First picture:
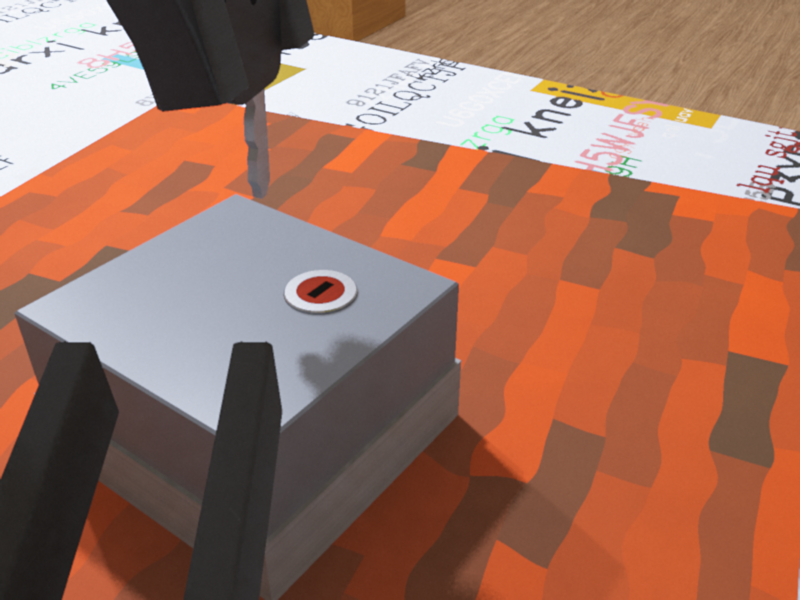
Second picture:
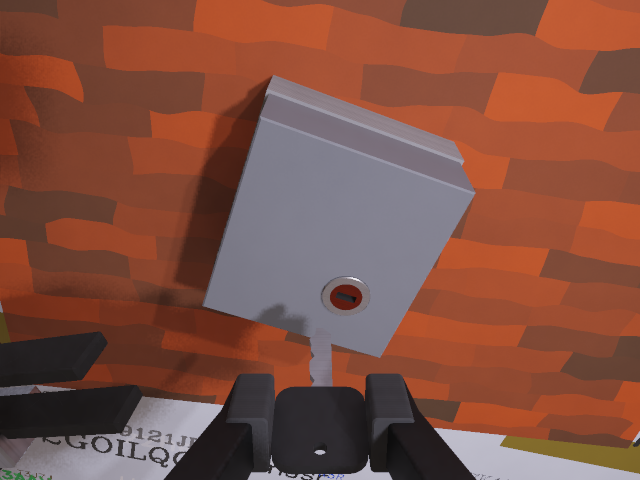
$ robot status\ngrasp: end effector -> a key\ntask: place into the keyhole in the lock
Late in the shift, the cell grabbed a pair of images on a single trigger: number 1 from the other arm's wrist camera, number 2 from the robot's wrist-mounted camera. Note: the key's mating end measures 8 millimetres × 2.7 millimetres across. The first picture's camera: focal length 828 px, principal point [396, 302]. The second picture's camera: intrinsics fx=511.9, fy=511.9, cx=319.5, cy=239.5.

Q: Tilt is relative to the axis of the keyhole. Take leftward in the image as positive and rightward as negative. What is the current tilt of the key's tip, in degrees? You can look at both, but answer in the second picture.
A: 1.9°

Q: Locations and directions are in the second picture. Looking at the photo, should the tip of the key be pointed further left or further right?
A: It should be pointed further right.

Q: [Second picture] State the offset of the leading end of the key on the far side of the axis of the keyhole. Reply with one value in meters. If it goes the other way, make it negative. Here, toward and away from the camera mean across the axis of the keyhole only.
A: -0.0107

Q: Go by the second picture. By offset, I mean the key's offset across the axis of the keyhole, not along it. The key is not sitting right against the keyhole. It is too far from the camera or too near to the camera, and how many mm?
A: Too near to the camera, by 10.7 mm.

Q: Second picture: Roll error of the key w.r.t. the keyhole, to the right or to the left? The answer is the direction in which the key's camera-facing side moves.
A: Left

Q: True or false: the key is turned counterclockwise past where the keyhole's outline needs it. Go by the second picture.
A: True

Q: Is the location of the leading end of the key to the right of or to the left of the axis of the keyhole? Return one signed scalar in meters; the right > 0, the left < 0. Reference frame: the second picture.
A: -0.0103

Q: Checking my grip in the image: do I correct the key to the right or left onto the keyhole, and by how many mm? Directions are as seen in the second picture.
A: Right, 10.3 mm

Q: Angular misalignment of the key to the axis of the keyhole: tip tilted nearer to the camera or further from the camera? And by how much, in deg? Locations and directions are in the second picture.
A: Nearer, 1.5°

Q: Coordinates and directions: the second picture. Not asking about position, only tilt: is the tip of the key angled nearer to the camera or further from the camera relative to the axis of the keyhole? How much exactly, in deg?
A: Nearer, 1.5°
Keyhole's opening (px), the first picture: [320, 289]
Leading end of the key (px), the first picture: [259, 196]
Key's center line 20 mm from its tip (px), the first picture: [254, 121]
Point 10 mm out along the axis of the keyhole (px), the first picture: [318, 260]
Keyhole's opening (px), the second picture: [346, 297]
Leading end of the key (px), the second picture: [319, 330]
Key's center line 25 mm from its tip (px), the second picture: [319, 384]
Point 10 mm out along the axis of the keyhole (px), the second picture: [346, 312]
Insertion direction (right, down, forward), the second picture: [0.03, -0.52, 0.85]
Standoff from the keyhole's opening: 0.0340 m
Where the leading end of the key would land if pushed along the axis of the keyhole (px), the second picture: [322, 276]
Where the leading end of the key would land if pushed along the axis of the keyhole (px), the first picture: [271, 303]
